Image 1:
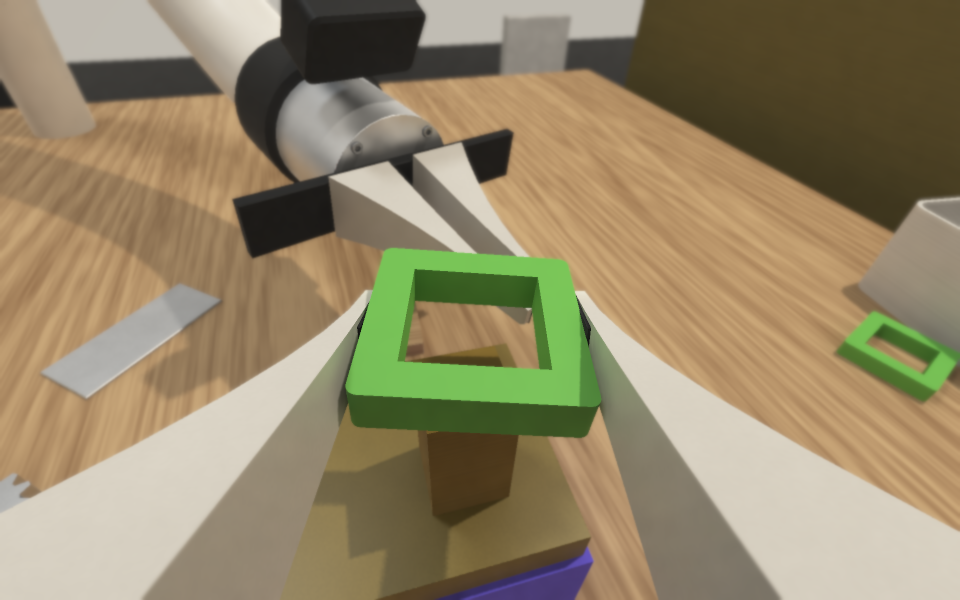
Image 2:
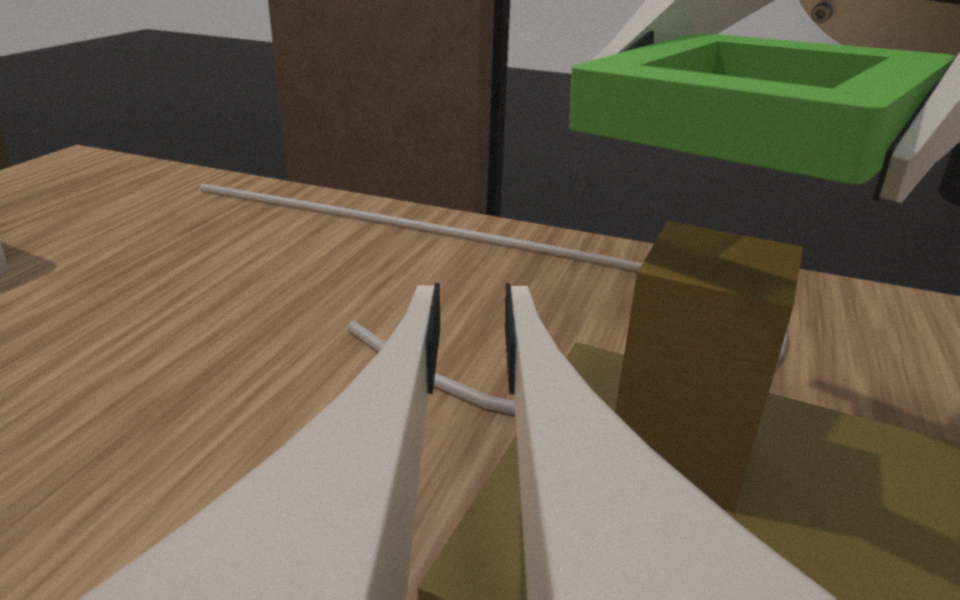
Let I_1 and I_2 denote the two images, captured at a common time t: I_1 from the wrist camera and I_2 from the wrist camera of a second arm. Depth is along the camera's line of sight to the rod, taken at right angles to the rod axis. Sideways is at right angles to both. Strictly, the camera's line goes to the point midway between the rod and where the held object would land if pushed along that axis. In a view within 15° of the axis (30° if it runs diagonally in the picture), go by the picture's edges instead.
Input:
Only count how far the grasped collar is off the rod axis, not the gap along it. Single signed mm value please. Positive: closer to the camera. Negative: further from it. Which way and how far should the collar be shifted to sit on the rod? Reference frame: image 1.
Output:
-6.8

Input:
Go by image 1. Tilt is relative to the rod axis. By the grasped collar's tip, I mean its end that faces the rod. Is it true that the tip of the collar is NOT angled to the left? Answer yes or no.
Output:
no

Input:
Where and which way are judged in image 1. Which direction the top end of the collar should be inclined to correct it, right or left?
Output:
It should be inclined to the left.

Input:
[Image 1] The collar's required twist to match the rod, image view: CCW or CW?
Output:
CCW

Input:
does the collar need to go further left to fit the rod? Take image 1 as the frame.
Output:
yes
